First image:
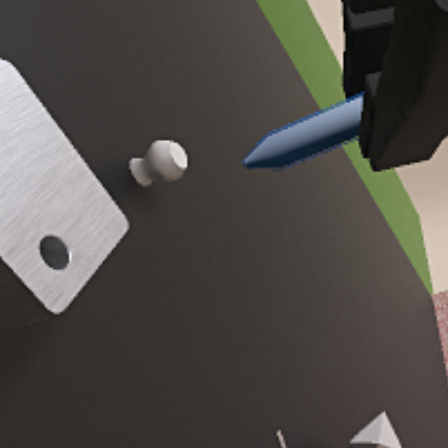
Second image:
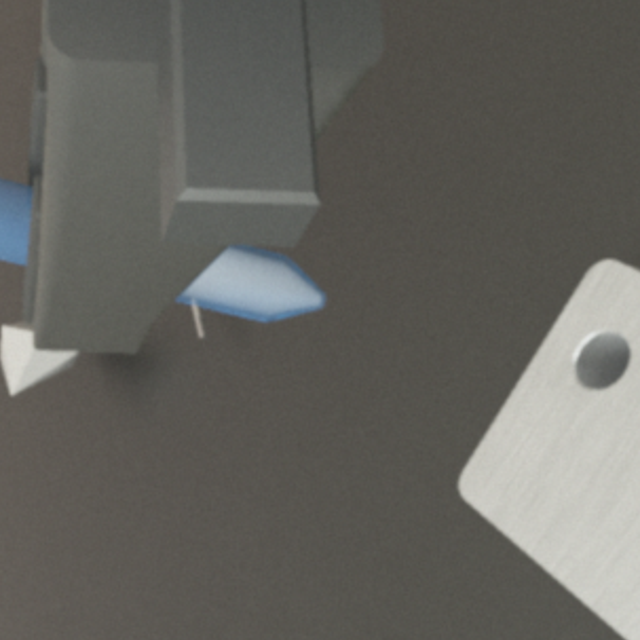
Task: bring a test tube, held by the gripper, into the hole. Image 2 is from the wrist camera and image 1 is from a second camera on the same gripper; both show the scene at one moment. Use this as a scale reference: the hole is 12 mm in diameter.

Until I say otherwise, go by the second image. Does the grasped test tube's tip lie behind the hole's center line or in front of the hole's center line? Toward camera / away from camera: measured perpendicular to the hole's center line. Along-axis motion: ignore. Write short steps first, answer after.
The second image: leading end at (320, 300), hole at (600, 360)
The first image: leading end at (244, 164), hole at (55, 252)
Let g be the gap along the axis, d the offset away from the second image's camera, and s the offset downward in the second image
s ≈ 2.2 mm
In the second image it looks 44.3 mm out along the axis: 0.62 g + 0.79 d - 0.01 s = 44.3
In the first image it looks -2.8 mm across the axis (down is positive): 0.86 d - 0.52 s = -2.8
Solving: g = 73.9 mm, d = -1.9 mm
Final answer: In front
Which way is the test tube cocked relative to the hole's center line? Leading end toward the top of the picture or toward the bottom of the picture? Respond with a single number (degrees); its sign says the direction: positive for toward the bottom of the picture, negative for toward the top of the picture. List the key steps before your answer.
Leading end at (320, 300)
50 mm back along its center line: (67, 236)
If it were straight, that would be at (67, 236)
The difference has a component of 0.0 px toward the top of the picture
At about 6.68 px/mm, that's 0.0 / 6.68 = 0.0 mm
Its rear end leans asin(0.0 / 50) = 0° that way
Final answer: 0
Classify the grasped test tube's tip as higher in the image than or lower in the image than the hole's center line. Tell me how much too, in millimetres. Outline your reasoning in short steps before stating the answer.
Leading end at (320, 300), hole at (600, 360)
Gap along the axis ≈ 74.6 mm
Pushed straight in, it lands at (604, 372)
Its miss has a component of 11.3 px toward the bottom of the picture
Scale that way ≈ 5.07 px/mm
Offset = 11.3 / 5.07 = 2.2 mm
Final answer: Lower, 2.2 mm
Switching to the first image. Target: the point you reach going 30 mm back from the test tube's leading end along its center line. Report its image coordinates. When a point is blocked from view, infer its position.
(336, 126)
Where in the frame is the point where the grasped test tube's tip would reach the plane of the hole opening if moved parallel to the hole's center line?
(53, 244)
